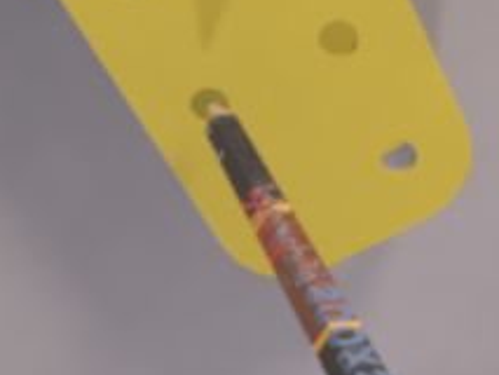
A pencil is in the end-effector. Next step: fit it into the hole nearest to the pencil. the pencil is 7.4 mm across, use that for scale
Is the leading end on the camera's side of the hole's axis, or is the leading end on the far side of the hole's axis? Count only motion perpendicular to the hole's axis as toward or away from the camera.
Camera's side
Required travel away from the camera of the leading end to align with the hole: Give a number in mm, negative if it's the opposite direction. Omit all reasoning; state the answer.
4.2
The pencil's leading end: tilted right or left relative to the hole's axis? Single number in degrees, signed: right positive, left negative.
-11
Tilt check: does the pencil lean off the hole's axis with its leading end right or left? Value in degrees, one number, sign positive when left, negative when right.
11
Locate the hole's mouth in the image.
[209, 106]
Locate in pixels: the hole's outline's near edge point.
[209, 88]
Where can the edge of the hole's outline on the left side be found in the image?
[189, 106]
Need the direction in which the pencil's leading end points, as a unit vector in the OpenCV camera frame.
[-0.32, -0.47, 0.82]
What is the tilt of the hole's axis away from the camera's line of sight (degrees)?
21°
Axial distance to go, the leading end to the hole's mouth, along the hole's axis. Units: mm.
8.7 mm
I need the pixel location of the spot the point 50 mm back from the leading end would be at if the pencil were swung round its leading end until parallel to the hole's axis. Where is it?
[210, 221]
